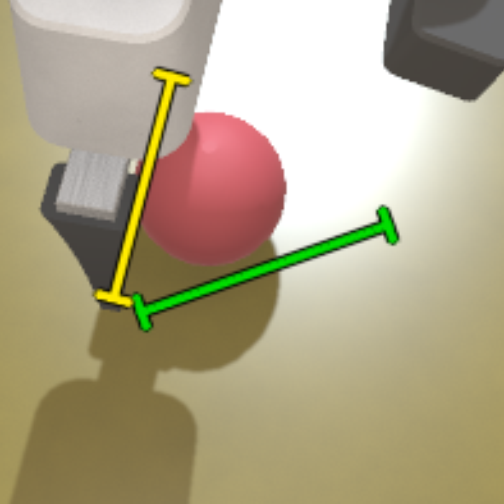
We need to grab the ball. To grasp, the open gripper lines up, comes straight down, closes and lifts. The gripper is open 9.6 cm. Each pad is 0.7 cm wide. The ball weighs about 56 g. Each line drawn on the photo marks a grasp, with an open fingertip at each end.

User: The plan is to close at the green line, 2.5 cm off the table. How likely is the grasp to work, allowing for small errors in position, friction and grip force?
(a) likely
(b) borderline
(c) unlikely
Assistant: c
